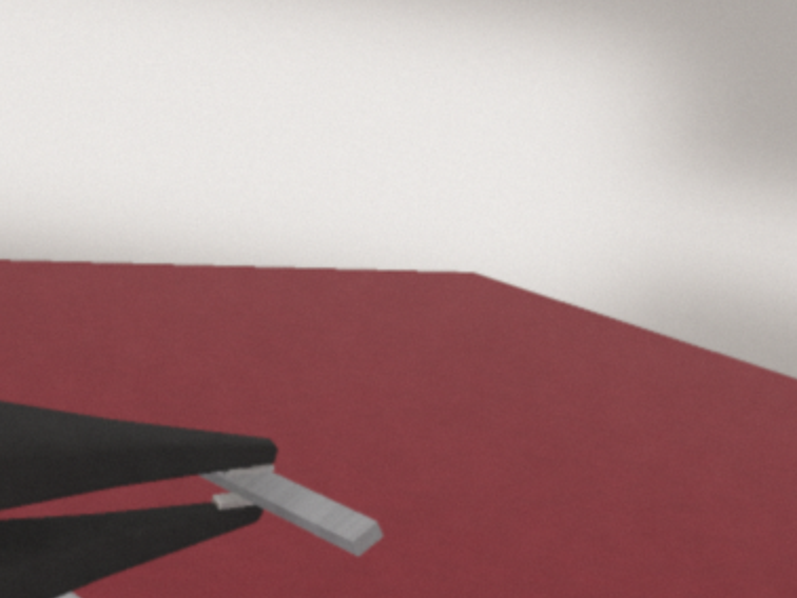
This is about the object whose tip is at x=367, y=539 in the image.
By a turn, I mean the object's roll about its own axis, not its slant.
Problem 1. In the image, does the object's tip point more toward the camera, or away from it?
toward

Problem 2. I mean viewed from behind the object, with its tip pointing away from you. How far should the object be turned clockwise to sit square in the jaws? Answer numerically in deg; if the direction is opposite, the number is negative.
-30
